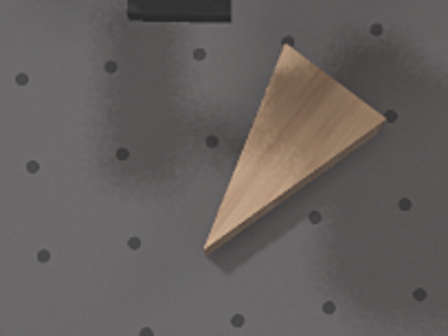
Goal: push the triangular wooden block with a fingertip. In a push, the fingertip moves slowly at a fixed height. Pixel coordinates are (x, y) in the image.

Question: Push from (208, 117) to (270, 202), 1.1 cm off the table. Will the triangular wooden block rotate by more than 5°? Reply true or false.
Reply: true
